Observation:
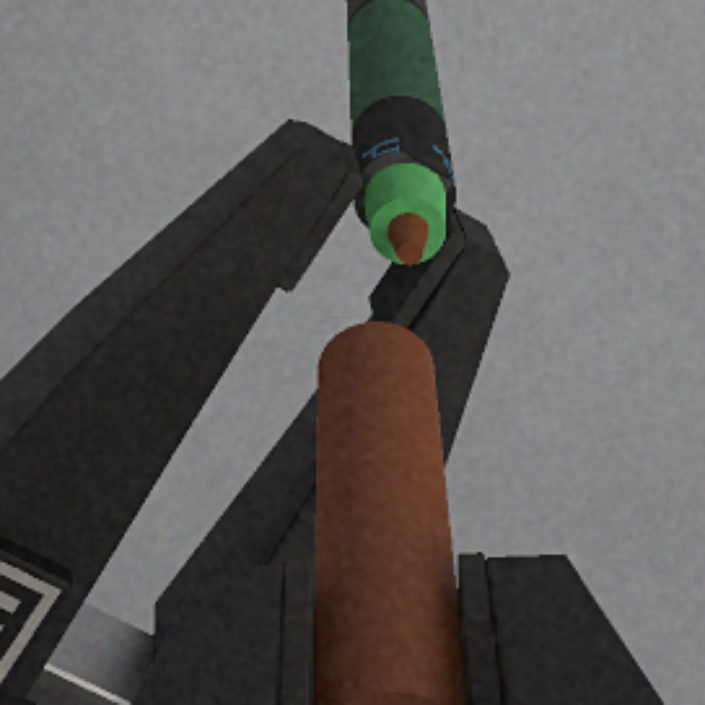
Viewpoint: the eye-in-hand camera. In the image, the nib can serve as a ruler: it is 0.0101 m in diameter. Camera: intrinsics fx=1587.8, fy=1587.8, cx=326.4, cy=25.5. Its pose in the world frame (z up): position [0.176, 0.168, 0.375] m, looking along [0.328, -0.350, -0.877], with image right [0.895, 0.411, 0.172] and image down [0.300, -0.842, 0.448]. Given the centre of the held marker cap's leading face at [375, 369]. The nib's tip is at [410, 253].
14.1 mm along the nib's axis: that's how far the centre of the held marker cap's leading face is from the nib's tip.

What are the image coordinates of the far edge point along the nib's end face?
[410, 265]

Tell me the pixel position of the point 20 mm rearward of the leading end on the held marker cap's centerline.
[381, 489]

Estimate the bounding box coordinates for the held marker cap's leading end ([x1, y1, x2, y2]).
[317, 320, 433, 417]

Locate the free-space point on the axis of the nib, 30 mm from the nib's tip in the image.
[425, 411]

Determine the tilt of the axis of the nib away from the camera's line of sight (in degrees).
31

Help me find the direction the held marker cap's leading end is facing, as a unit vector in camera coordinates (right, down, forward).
[0.00, -0.38, 0.92]

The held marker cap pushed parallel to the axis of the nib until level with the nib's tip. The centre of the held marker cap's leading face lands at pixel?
[372, 299]

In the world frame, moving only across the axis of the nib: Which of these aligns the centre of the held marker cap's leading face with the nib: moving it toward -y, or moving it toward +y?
+y

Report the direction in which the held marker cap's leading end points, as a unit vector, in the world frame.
[0.19, 0.00, -0.98]

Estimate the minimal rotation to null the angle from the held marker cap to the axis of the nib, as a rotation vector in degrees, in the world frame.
[0, 0, 0]

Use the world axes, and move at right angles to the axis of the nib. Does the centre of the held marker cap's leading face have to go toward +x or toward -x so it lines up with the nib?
+x

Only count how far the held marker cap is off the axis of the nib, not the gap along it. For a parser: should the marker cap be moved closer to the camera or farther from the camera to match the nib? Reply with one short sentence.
It should be moved closer to the camera.

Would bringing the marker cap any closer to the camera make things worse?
No

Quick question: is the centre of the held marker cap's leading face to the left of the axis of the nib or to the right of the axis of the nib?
Left

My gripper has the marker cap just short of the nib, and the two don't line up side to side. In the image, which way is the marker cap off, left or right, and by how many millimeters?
Left, 5 mm
